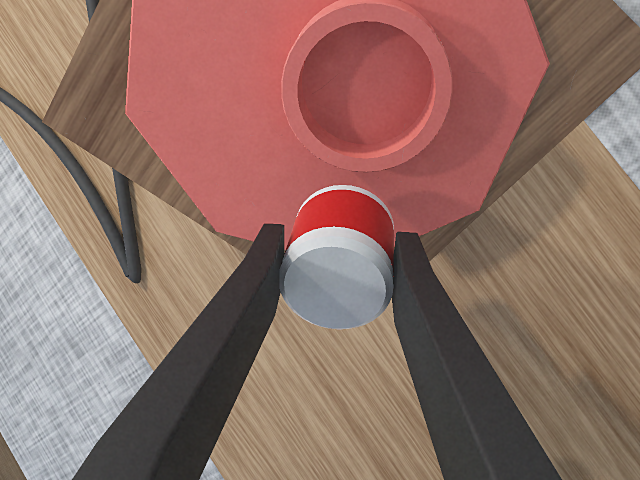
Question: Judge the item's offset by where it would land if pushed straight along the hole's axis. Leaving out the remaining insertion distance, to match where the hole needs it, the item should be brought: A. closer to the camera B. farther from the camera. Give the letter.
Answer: A
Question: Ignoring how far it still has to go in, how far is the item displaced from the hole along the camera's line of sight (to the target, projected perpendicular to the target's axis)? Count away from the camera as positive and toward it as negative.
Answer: +42.4 mm
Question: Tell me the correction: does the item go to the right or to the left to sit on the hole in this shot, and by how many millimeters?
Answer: To the right, 3.5 millimeters
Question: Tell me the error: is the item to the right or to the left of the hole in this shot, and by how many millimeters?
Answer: To the left, 3.5 millimeters
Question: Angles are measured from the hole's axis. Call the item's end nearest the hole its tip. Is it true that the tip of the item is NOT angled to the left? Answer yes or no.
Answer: yes
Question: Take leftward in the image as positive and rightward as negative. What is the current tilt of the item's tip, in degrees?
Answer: -2.3°
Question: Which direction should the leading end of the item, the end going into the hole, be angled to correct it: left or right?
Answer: left
